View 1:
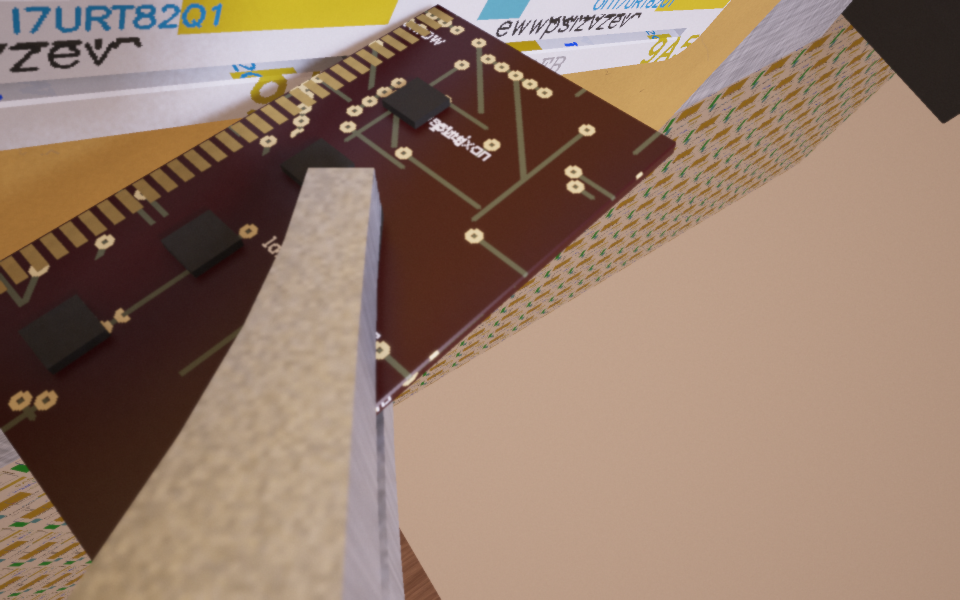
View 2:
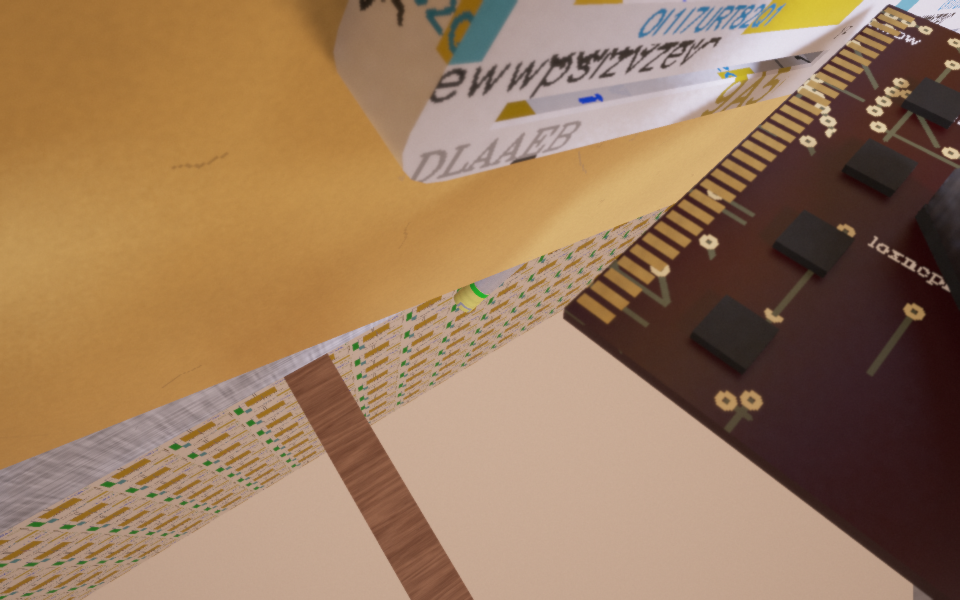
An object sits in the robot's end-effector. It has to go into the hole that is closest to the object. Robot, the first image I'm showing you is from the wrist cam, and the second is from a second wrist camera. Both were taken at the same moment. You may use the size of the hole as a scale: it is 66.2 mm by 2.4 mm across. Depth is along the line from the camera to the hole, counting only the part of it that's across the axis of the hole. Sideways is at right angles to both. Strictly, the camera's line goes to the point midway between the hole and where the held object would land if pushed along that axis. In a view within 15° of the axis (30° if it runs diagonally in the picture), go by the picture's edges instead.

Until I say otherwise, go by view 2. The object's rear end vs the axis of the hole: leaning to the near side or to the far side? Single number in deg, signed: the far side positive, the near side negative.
-3
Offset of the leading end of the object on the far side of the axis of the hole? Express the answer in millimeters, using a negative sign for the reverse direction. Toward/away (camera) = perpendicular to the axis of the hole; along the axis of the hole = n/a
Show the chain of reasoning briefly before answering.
View 2: leading end at [751, 133], hole at [704, 79]
View 1: leading end at [225, 133], hole at [183, 79]
Let g be the gap along the axis, d the offset away from view 2's camera, and s the offset to the right in view 2
s ≈ 0.1 mm
In view 2 it looks 8.0 mm out along the axis: 0.96 g + 0.28 d = 8.0
In view 1 it looks 0.8 mm across the axis (right is positive): 0.61 d + 0.79 s = 0.8
Solving: g = 8.0 mm, d = 1.2 mm
Final answer: +1.2
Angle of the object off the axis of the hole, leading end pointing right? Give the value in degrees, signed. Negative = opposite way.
-19
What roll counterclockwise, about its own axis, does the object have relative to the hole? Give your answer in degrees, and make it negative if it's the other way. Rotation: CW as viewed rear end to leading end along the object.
+20
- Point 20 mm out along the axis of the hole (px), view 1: [267, 219]
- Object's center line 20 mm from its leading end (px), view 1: [340, 230]
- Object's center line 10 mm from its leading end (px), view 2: [835, 179]
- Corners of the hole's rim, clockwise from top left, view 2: [512, 105], [824, 52], [811, 64], [498, 125]
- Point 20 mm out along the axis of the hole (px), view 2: [821, 219]
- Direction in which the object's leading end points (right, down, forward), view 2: [-0.72, -0.57, 0.39]
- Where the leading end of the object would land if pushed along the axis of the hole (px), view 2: [707, 80]
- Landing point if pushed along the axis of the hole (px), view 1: [192, 80]
